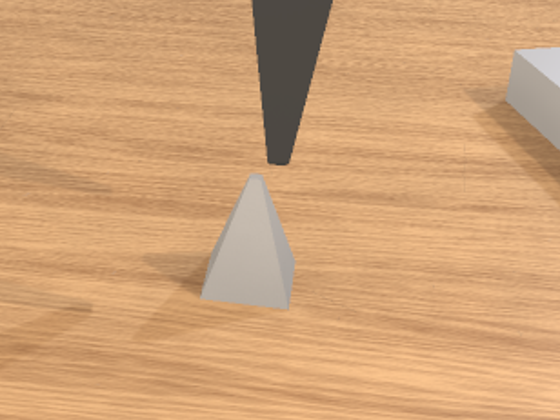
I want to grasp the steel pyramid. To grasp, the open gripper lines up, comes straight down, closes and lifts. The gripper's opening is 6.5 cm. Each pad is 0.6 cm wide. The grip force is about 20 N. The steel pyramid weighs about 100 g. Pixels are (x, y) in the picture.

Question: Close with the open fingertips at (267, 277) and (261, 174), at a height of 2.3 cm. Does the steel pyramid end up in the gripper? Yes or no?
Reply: Yes
